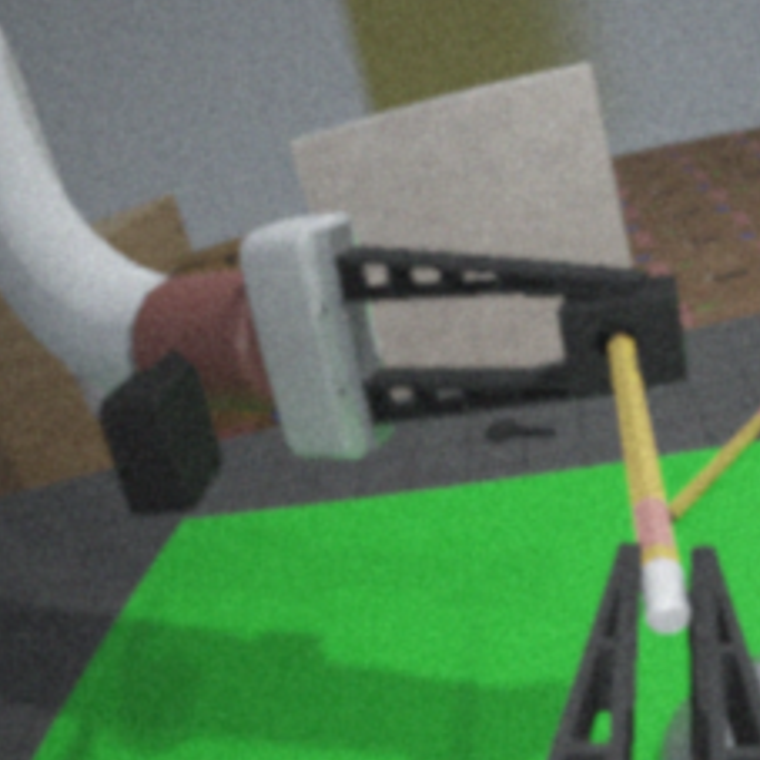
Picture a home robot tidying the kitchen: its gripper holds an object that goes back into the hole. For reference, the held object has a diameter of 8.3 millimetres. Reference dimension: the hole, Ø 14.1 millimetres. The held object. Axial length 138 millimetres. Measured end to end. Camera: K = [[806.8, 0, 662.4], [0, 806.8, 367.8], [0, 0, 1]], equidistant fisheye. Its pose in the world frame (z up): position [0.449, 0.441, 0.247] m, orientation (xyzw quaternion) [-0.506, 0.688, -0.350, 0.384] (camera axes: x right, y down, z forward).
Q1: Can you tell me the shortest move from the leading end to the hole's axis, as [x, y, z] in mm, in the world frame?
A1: [-0.1, 1.7, -3.7]
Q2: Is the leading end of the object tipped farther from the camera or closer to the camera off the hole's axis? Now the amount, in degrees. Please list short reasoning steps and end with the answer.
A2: If it were straight, the object would be seen about 20° from end-on
It's seen about 22° from end-on
Its rear end leans 22 - 20 = 2° farther from the camera, so its leading end points closer to the camera
Final answer: 2 degrees closer
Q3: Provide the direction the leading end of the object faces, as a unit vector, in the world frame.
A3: [1.00, -0.07, -0.04]
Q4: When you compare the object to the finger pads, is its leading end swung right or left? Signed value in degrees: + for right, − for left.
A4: -7
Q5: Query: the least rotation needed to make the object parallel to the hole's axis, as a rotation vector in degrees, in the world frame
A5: [0, 4, -6]
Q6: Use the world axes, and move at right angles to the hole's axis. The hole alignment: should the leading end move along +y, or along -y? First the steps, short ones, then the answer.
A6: Move right ≈ -0.3 mm, along [-0.20, -0.92, -0.34]
Move farther from the camera ≈ 4.1 mm, along [-0.03, 0.35, -0.94]
y: -0.3 × -0.92 + 4.1 × 0.35 = 1.7 mm
Final answer: +y
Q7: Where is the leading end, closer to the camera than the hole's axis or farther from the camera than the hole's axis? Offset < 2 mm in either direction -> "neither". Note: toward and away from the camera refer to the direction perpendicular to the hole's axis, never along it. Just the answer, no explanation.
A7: Closer
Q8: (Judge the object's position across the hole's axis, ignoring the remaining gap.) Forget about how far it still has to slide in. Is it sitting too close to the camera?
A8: Yes
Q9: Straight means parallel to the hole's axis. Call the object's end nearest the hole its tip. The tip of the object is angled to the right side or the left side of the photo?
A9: It is angled to the left side.
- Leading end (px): (618, 333)
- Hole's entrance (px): (616, 342)
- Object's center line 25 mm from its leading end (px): (624, 364)
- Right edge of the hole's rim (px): (637, 346)
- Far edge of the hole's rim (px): (613, 362)
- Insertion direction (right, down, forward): [0.00, -0.37, 0.93]
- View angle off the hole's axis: 20 degrees
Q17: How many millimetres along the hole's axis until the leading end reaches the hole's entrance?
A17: Can't tell exactly at this size: roughly 0 to 25 mm. A closer look would settle it.
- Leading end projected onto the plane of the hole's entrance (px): (619, 331)
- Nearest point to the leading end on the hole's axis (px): (616, 344)
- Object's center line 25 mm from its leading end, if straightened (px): (614, 361)
